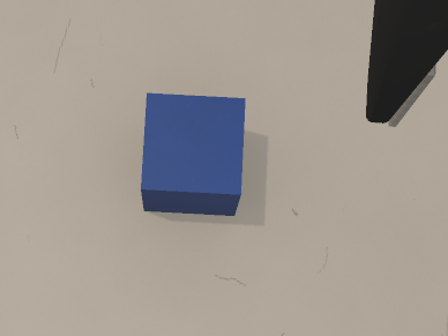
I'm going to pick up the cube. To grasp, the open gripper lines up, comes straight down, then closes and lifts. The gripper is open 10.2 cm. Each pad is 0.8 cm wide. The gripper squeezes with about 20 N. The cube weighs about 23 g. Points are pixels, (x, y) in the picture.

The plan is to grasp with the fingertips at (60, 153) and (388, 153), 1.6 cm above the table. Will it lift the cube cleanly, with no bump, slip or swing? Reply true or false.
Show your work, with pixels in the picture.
Way in: clear.
The fingers overlap it by 1.3 cm from their tips.
Width at the pads: 2.9 cm
Once gripped, the pads press on it head-on.
Weight: about 23 g
Center of mass: (192, 157), 0.1 cm horizontally from the middle of where it's gripped
The pads can hold that.
Answer: true
